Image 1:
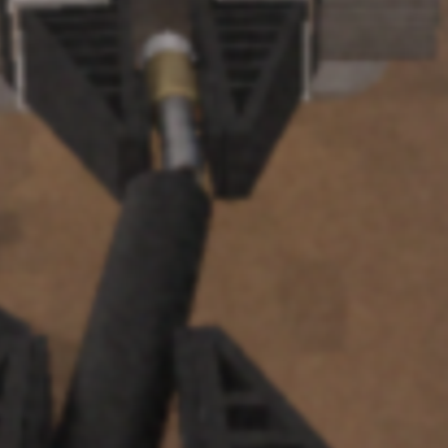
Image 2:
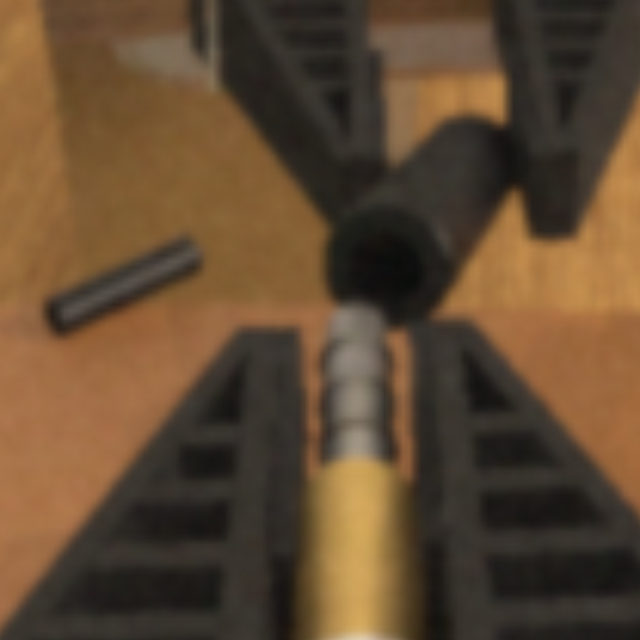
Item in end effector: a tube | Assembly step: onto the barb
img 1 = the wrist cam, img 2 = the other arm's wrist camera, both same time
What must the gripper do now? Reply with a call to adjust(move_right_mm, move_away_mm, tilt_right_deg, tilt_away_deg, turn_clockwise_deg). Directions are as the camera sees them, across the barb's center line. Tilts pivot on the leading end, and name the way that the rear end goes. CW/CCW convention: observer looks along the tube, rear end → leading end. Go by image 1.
adjust(2.7, 1.1, 14, -13, 0)
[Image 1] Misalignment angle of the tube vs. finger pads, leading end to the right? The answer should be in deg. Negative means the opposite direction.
+13
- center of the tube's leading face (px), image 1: [169, 203]
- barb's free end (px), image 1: [185, 179]
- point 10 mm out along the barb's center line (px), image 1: [190, 211]
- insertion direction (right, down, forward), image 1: [0.00, -0.61, 0.79]
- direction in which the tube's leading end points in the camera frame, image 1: [0.21, -0.78, 0.59]
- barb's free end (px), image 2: [356, 330]
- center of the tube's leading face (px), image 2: [386, 268]
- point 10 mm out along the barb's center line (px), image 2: [355, 272]
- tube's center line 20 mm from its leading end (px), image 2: [427, 217]
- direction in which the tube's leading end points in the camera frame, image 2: [-0.22, 0.36, -0.91]
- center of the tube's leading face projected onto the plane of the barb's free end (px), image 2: [388, 320]
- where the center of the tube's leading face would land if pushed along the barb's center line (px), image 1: [165, 175]
